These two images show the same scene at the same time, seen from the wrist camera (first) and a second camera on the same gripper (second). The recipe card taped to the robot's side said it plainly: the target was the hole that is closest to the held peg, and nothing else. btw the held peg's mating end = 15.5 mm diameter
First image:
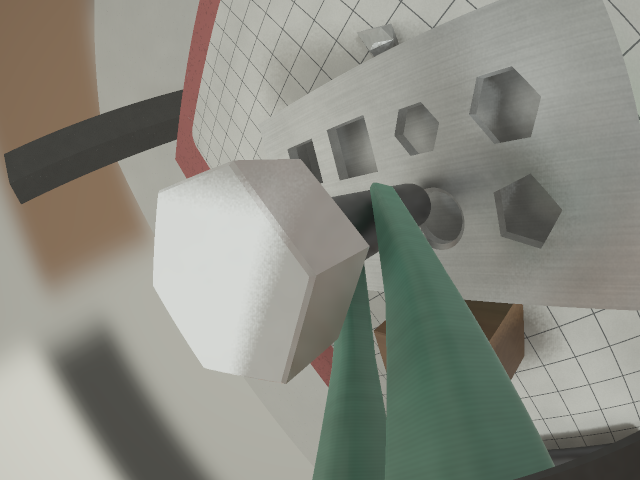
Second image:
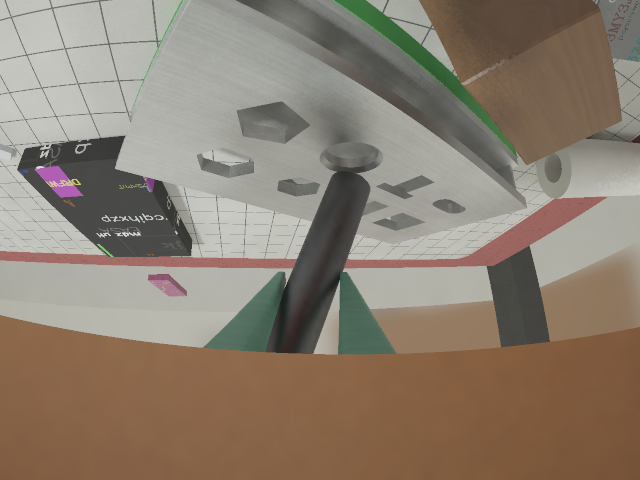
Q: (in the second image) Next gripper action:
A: Swing the held peg's rear end 17.6 degrees to the right and 12.1 degrees further from the camera, pivoting on its leading end. Shift the held peg 9.3 mm nearer to the camera. Then guide it straight in.
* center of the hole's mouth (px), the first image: (436,219)
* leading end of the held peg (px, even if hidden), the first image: (410,205)
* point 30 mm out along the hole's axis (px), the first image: (382,245)
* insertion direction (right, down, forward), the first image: [0.76, -0.29, 0.58]
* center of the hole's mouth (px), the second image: (351,158)
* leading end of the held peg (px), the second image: (351,182)
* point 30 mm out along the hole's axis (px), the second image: (353,240)
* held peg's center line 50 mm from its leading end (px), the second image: (304,306)
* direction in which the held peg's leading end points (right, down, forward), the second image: [0.33, -0.84, 0.42]
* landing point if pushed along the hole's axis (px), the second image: (351,171)
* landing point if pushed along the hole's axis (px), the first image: (418,202)
